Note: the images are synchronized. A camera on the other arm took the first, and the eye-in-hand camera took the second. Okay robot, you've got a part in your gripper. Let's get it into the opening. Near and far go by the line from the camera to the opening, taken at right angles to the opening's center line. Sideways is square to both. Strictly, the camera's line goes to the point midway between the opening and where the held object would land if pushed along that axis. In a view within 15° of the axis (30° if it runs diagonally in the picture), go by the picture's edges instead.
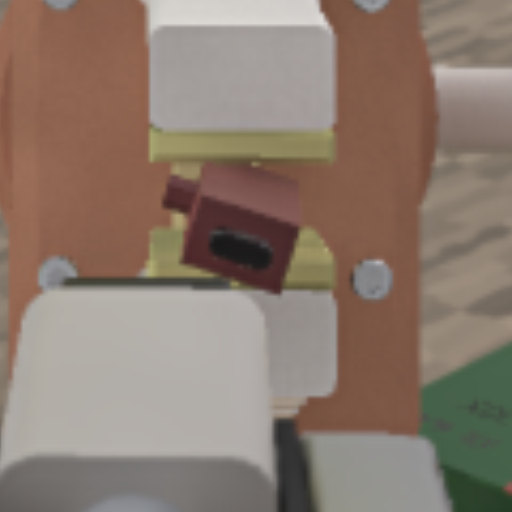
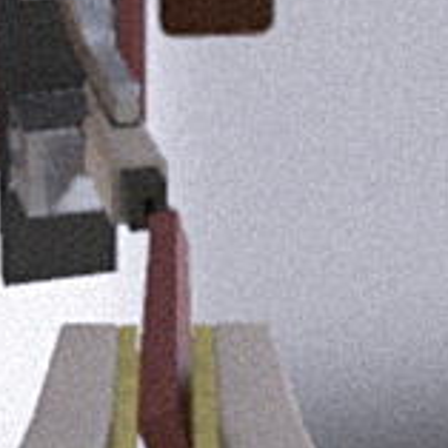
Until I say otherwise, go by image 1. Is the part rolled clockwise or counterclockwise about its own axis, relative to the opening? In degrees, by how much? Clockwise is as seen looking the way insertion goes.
counterclockwise, 17 degrees

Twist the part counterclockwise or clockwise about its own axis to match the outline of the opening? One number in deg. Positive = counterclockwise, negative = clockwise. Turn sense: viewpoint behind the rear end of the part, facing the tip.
-17

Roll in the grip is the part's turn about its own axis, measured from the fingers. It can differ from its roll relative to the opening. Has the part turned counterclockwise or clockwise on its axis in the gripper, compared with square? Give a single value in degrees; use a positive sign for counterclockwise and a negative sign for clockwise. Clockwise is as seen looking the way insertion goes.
+18

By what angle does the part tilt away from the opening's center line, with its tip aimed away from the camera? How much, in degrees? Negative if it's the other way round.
-16

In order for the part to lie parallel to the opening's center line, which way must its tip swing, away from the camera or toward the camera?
away
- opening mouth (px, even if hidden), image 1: (146, 334)
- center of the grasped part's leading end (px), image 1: (240, 251)
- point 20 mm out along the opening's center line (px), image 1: (153, 200)
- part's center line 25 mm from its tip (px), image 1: (241, 222)
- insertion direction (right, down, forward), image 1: [-0.02, 0.18, -0.98]
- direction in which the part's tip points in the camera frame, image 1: [-0.04, -0.10, -0.99]
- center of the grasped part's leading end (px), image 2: (170, 214)
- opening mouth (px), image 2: (149, 208)
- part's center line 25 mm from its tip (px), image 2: (167, 302)
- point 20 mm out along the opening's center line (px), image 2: (185, 273)
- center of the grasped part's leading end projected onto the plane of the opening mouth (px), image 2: (150, 179)
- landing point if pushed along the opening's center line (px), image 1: (244, 331)

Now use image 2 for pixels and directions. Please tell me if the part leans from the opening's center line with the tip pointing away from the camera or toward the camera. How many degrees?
away, 8 degrees

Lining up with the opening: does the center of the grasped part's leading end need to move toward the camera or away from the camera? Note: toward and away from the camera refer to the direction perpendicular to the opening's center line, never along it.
away

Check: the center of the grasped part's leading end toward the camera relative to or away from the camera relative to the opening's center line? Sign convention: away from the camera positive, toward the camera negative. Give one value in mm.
-4.2
